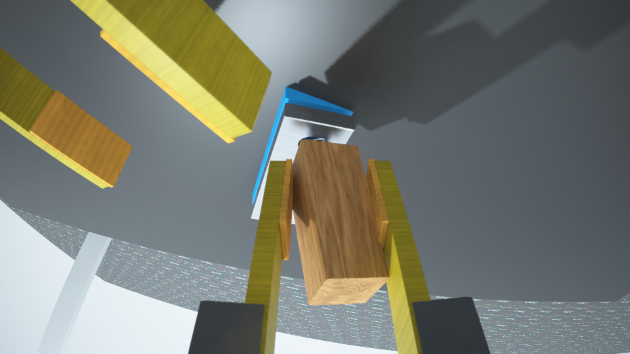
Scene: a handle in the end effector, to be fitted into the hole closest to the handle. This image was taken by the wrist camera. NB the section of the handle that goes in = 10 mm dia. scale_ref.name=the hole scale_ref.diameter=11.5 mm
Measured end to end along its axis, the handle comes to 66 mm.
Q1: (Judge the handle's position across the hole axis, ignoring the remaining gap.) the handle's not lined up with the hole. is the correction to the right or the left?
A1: to the left

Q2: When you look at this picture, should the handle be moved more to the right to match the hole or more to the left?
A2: left

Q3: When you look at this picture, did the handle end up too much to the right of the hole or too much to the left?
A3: right

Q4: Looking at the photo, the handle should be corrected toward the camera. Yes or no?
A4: No

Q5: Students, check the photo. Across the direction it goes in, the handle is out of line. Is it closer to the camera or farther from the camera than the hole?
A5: Closer

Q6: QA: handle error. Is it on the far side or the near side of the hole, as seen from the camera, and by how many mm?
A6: Near side, 1.7 mm

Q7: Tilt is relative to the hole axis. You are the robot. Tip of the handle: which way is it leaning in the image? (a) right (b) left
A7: b

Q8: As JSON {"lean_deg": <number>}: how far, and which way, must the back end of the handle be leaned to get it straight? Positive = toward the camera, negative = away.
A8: {"lean_deg": -9}
